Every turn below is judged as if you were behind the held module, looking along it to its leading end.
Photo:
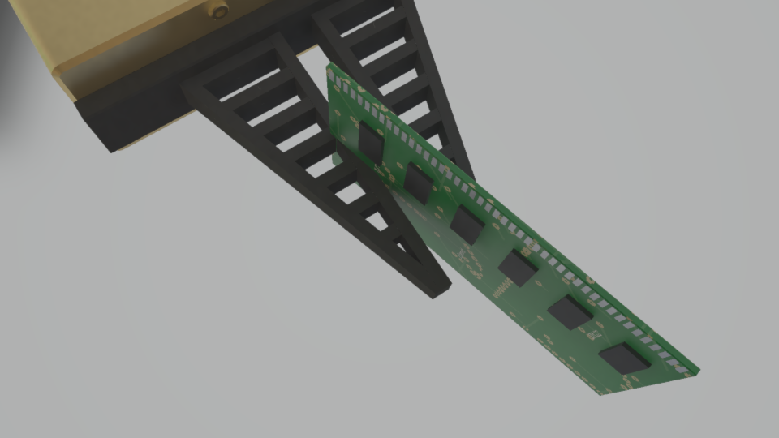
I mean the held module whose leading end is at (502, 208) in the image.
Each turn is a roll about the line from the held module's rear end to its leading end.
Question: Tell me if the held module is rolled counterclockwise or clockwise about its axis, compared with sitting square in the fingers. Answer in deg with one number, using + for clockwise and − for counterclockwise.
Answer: 15
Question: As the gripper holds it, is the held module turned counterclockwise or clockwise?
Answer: clockwise
